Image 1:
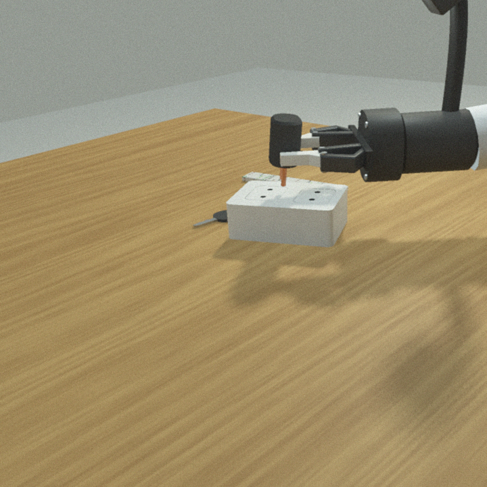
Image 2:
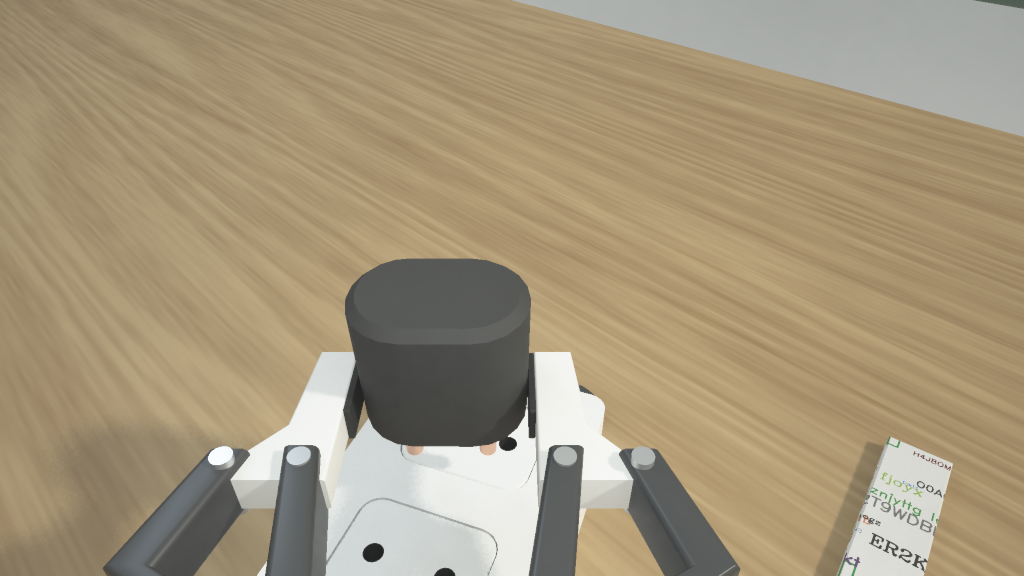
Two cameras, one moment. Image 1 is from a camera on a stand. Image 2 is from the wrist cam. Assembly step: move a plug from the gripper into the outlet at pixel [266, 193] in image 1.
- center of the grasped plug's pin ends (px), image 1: (282,182)
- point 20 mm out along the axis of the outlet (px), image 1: (265,171)
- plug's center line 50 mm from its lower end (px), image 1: (286,124)
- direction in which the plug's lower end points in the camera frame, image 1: [-0.03, 0.92, 0.39]
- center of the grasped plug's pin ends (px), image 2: (451,449)
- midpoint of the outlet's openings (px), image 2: (476,434)
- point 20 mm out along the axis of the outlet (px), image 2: (474,385)
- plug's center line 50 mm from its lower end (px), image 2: (439,312)
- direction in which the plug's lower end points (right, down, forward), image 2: [-0.01, 0.73, 0.68]
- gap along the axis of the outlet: 10.5 mm
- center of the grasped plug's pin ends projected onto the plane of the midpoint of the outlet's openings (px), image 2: (453,475)
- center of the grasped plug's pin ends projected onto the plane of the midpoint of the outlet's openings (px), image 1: (283,194)
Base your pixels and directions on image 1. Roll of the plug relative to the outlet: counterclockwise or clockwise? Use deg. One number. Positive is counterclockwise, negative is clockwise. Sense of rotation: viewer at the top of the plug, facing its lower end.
20
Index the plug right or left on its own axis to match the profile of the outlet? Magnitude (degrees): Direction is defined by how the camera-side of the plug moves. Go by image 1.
left, 20°
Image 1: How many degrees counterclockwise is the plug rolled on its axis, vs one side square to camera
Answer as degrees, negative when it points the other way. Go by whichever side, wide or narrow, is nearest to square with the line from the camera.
4
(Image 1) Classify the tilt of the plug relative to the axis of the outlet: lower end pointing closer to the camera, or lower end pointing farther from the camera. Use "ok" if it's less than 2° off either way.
ok
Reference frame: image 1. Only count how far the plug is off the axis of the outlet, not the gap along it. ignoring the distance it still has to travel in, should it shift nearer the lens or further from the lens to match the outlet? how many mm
further from the lens, 5.3 mm
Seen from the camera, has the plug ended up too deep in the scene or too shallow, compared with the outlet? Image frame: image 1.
Too shallow
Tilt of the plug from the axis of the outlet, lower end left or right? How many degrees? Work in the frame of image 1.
left, 6°
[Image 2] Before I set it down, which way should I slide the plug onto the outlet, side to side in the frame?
Right
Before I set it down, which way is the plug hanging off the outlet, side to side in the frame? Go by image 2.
Left
